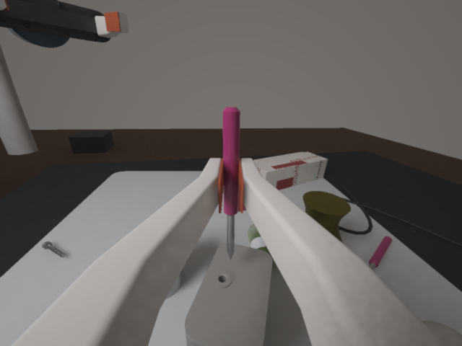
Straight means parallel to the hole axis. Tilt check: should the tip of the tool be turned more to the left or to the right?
left
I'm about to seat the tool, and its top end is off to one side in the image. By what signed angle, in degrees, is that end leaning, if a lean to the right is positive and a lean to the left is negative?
-2°
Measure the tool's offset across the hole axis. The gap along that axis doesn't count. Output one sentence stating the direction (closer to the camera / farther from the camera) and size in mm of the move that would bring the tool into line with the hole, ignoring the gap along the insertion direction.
Move it 7.7 mm closer to the camera.
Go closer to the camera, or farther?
Closer.
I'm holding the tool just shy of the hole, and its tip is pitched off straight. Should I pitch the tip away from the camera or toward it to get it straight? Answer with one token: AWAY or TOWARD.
AWAY
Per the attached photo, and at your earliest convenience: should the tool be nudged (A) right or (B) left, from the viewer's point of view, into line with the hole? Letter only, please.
B
